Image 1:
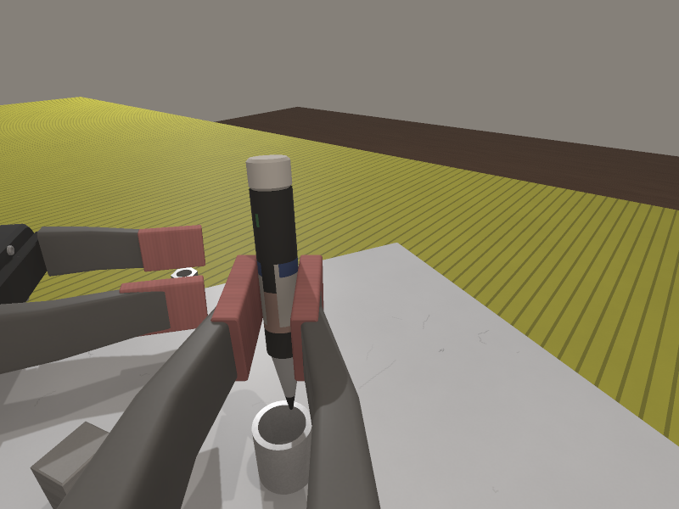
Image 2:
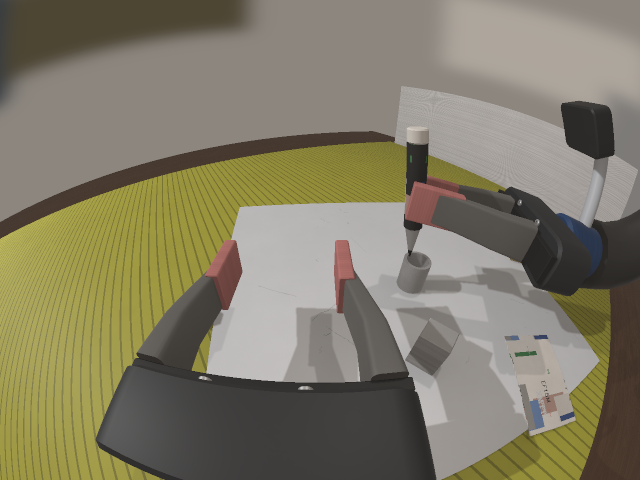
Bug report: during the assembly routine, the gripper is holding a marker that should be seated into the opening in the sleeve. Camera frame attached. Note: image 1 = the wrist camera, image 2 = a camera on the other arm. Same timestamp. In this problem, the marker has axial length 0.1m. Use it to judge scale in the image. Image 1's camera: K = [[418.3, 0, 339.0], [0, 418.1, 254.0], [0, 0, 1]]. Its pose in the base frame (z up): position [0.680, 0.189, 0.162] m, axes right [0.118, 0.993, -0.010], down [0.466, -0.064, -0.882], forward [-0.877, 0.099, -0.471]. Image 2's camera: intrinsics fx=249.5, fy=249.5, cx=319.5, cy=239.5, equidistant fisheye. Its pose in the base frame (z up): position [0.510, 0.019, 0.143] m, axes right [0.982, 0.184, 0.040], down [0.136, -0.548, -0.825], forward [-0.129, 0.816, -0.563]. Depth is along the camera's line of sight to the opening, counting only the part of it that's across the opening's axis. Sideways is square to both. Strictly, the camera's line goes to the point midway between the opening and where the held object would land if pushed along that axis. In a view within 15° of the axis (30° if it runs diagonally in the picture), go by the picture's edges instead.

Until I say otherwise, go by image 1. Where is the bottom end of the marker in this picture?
(291, 408)
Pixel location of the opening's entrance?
(282, 423)
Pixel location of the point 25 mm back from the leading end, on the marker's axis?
(286, 355)
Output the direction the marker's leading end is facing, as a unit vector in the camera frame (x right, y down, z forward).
[0.04, 0.94, 0.34]
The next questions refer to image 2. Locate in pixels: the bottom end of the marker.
(409, 255)
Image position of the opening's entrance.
(418, 260)
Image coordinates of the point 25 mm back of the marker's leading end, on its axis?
(412, 229)
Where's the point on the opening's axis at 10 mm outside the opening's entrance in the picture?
(421, 250)
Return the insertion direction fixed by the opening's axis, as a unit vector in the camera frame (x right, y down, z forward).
[-0.04, 0.83, 0.56]
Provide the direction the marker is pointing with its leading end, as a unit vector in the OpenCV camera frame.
[0.11, 0.83, 0.55]
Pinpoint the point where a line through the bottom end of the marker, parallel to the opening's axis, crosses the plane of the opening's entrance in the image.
(409, 256)
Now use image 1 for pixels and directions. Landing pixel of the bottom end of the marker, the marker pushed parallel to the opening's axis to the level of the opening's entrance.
(291, 408)
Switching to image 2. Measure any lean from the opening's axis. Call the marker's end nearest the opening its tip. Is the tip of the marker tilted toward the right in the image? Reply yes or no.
yes
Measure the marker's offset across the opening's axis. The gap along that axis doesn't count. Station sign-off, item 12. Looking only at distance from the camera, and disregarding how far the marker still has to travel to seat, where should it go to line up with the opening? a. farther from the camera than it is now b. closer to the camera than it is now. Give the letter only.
b
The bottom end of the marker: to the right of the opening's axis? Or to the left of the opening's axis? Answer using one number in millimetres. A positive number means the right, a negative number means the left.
-7.7
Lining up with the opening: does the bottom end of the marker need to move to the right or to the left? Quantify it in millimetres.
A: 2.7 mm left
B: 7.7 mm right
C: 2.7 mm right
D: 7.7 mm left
B
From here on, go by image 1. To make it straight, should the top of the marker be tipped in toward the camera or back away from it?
It should be tipped 9 degrees in toward the camera.
